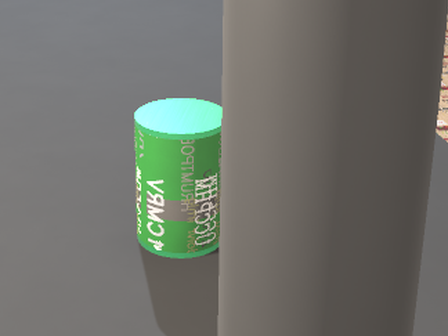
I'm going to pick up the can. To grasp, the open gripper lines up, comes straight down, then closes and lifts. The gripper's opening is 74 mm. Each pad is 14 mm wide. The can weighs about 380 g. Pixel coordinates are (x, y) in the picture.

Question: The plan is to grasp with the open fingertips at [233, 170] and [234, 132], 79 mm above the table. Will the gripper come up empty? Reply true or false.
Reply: true
